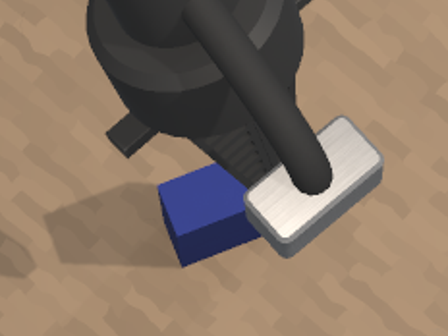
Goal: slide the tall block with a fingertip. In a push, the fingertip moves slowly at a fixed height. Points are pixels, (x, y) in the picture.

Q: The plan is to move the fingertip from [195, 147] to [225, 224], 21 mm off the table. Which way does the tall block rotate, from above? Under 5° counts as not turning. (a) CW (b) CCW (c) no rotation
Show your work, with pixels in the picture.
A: In the picture, it goes mostly down.
The center of mass is at [213, 212]. Projected to the push's height, it's at [213, 222].
The push's line passes right of the center of mass.
Pushing down, right of the center of mass, turns it clockwise.
Answer: a
